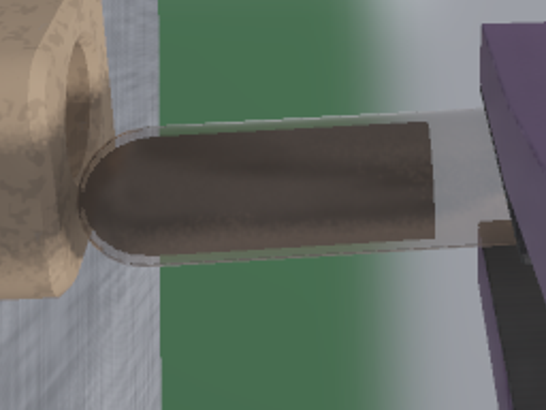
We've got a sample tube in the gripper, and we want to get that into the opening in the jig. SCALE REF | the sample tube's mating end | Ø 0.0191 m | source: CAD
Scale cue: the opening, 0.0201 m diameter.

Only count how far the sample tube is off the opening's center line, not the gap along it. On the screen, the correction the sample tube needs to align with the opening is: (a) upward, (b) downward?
(a) upward
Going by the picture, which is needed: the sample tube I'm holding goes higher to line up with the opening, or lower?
higher
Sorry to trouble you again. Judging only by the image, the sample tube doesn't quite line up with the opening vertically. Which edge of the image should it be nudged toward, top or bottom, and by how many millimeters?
Top, 13 mm
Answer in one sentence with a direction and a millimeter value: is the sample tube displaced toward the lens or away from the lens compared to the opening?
It is displaced 7 mm toward the lens.
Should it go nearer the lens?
No
